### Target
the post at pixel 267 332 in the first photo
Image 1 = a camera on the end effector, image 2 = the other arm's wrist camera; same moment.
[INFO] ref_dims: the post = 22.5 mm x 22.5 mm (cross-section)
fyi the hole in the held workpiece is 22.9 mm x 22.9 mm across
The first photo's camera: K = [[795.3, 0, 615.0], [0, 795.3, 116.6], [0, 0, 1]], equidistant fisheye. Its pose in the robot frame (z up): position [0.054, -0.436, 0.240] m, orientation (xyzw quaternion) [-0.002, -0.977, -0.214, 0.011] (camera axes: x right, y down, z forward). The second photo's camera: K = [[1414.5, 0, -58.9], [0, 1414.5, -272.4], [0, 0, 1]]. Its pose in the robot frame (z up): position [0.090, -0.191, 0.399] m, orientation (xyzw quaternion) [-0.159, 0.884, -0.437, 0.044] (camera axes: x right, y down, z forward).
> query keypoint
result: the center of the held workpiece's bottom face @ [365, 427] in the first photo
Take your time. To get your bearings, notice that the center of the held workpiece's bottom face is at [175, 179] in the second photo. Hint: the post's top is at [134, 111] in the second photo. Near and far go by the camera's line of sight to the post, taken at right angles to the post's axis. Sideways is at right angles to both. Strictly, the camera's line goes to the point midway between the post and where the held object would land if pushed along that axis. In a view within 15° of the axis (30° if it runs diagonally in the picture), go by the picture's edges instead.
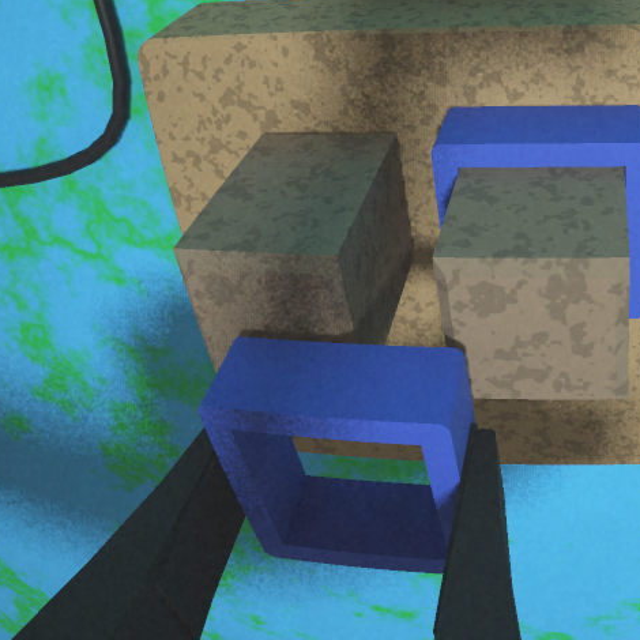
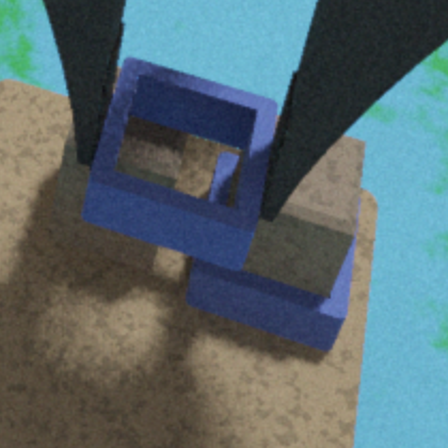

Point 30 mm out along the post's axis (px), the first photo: [180, 518]
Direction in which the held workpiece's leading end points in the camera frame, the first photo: [-0.02, -0.42, 0.91]
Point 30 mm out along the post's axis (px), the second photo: [157, 11]
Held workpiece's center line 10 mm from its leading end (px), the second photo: [184, 148]
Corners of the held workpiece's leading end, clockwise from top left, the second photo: [116, 95], [265, 141], [241, 273], [79, 220]
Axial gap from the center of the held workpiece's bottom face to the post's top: 1.9 mm
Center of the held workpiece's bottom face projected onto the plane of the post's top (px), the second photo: [173, 185]
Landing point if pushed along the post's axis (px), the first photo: [368, 416]

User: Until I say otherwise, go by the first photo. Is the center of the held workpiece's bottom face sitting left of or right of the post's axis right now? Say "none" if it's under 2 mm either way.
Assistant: Right

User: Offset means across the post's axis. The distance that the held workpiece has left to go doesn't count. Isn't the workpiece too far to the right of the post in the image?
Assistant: Yes

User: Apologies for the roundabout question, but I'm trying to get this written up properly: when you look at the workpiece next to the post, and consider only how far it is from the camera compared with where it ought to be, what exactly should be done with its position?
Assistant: Move it closer to the camera

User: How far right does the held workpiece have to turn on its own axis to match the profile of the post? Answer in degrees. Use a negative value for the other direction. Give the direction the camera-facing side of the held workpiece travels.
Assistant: 0

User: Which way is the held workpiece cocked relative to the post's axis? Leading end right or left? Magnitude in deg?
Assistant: 0 degrees

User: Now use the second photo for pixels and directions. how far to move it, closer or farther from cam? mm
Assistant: farther, 14.1 mm

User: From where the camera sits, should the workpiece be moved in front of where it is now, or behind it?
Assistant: behind
